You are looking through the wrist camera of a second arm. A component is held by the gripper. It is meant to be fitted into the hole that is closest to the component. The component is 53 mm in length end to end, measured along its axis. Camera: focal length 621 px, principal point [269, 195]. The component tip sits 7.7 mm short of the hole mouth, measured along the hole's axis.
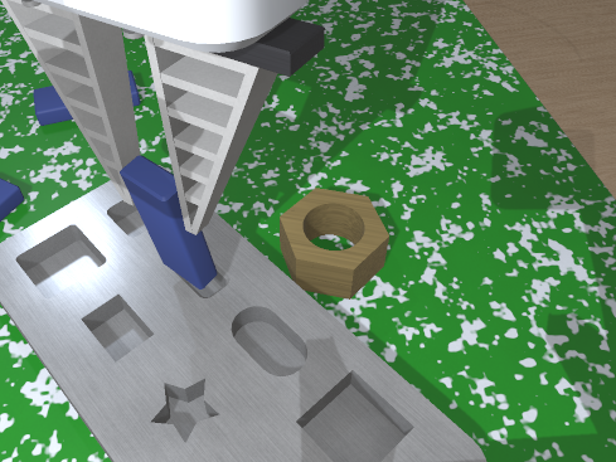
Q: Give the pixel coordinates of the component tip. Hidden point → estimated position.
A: [190, 268]

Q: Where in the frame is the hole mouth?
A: [198, 270]

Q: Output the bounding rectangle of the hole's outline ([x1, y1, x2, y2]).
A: [168, 244, 228, 297]

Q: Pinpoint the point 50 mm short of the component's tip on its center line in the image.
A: [153, 182]

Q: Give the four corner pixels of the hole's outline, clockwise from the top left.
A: [168, 260], [191, 244], [228, 280], [205, 297]

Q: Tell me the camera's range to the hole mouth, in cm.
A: 24.5 cm

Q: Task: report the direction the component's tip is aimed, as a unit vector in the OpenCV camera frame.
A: [0.13, 0.63, 0.77]

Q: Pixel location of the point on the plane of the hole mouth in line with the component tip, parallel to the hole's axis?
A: [192, 280]

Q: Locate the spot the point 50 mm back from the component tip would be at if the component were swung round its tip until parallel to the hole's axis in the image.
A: [171, 174]

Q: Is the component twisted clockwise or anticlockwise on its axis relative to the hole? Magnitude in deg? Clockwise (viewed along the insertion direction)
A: anticlockwise, 7.7°

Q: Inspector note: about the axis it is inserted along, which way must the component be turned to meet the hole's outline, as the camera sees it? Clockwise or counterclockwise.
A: clockwise

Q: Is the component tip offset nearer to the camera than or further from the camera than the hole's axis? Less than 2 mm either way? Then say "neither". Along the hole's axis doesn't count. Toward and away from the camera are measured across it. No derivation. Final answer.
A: nearer

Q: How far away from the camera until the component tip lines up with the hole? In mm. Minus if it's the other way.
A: +4

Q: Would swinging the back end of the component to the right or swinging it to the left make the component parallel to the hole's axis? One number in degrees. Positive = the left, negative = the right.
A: -6.8

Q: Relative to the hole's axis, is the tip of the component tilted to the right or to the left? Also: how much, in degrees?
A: right, 6.8°

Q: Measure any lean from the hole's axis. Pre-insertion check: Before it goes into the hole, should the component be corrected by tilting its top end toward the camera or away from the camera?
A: Its top end should be tilted 2.0° away from the camera.

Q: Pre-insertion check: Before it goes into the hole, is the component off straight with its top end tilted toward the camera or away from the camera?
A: Its top end is tilted 2.0° toward the camera.

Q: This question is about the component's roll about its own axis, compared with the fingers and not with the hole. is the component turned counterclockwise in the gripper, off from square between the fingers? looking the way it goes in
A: no

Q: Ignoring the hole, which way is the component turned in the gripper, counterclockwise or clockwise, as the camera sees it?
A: It's turned clockwise in the gripper.
